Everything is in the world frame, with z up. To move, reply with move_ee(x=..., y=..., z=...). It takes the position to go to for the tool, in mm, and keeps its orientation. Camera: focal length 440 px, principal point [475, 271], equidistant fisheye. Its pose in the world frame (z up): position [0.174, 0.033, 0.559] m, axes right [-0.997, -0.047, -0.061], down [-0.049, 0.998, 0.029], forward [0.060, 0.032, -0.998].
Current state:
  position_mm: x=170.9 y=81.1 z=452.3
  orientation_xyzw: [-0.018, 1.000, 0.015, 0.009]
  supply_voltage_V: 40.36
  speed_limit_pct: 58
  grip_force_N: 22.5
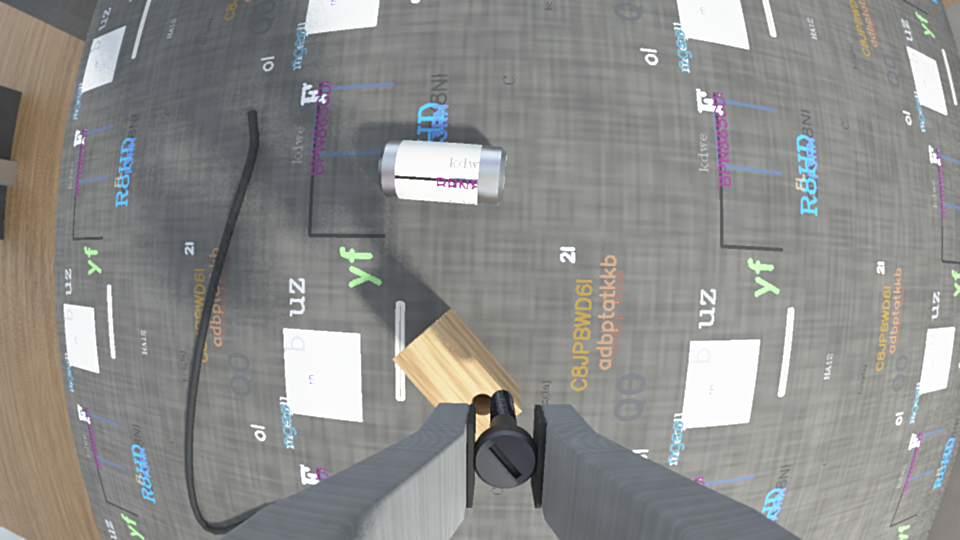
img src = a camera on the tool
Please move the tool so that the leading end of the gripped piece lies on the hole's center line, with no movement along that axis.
move_ee(x=177.8, y=89.1, z=452.3)

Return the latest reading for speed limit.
58%
